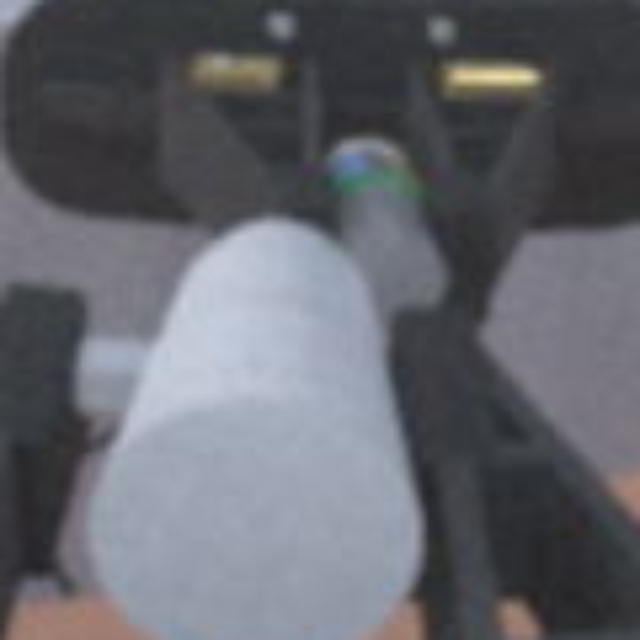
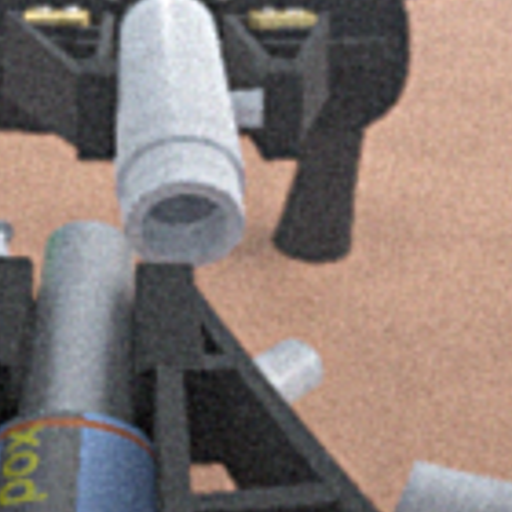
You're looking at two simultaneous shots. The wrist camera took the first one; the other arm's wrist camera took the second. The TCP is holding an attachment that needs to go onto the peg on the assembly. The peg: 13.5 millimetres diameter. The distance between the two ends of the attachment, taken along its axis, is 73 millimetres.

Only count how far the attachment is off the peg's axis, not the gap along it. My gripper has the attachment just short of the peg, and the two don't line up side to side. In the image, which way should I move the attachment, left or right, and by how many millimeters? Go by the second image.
Left, 14.6 mm
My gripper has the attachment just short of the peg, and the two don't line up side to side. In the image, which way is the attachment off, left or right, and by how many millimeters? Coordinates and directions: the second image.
Right, 14.6 mm
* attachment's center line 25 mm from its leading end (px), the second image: [177, 145]
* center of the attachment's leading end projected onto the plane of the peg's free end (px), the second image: [186, 256]
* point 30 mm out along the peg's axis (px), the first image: [412, 345]
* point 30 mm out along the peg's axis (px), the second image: [96, 150]
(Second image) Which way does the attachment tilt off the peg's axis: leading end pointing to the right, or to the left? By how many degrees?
0°
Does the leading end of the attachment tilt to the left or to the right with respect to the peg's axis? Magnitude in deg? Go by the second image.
0°
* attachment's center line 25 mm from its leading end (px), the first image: [271, 350]
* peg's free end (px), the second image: [88, 254]
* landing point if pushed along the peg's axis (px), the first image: [277, 280]
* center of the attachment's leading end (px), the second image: [184, 227]
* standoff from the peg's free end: 7.3 mm
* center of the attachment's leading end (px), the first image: [276, 293]
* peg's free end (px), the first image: [392, 281]
